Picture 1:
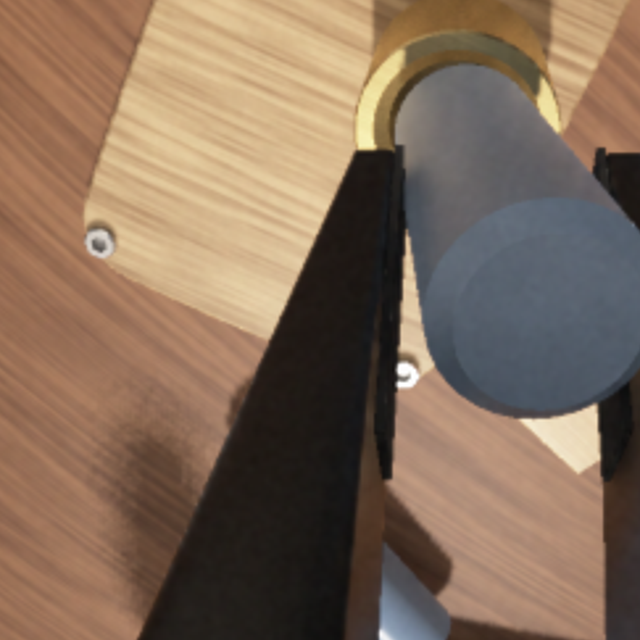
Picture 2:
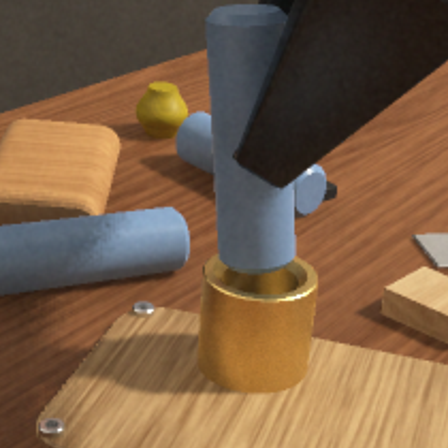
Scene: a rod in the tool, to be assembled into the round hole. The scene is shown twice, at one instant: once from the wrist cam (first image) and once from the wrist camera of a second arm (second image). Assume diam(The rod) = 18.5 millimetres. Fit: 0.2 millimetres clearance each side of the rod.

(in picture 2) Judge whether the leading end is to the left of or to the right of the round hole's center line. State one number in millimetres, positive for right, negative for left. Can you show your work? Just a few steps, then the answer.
Leading end at (257, 262), round hole at (260, 272)
Gap along the axis ≈ 2.1 mm
Pushed straight in, it lands at (256, 270)
Its miss has a component of 4.4 px left
Scale that way ≈ 4.13 px/mm
Offset = 4.4 / 4.13 = 1.1 mm
=> -1.1

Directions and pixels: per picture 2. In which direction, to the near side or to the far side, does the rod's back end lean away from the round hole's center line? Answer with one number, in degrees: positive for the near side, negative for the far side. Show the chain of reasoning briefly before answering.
If it were straight, the rod would be seen about 64° from end-on
It's seen about 69° from end-on
Its back end leans 69 - 64 = 5° to the far side, so its leading end points to the near side
=> -5

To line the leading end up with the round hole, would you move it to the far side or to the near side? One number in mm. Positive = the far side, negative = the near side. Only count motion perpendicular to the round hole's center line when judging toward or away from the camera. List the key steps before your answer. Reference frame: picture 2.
Picture 2: leading end at (257, 262), round hole at (260, 272)
Picture 1: leading end at (464, 131), round hole at (457, 131)
Let g be the gap along the axis, d the offset away from picture 2's camera, and s the offset to the right in picture 2
s ≈ -1.1 mm
In picture 2 it looks 2.2 mm out along the axis: 0.89 g + 0.45 d = 2.2
In picture 1 it looks 0.9 mm across the axis (right is positive): 0.98 d - 0.18 s = 0.9
Solving: g = 2.1 mm, d = 0.7 mm
=> -0.7

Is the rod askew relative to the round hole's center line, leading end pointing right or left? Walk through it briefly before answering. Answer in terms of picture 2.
Leading end at (257, 262)
50 mm back along its center line: (249, 52)
If it were straight, that would be at (275, 59)
The difference has a component of 27.1 px left
At about 4.54 px/mm, that's 27.1 / 4.54 = 6.0 mm
Its back end leans asin(6.0 / 50) = 7° that way, so its leading end points right
=> right
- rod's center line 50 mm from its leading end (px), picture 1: (530, 276)
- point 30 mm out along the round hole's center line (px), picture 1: (455, 228)
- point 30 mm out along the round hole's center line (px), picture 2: (271, 155)
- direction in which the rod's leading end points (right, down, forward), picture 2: [0.00, 0.90, 0.44]
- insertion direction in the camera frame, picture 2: [-0.12, 0.85, 0.51]
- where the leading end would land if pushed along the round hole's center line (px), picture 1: (464, 125)

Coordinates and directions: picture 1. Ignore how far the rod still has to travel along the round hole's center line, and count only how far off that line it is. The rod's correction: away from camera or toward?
Away from the camera.
